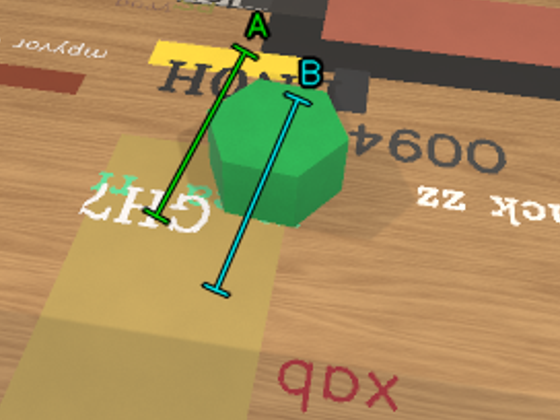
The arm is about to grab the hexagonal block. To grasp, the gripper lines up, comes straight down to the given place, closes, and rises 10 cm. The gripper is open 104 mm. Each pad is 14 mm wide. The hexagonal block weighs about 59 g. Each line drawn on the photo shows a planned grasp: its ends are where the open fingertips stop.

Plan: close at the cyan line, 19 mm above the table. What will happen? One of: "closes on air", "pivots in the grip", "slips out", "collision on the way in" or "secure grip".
secure grip
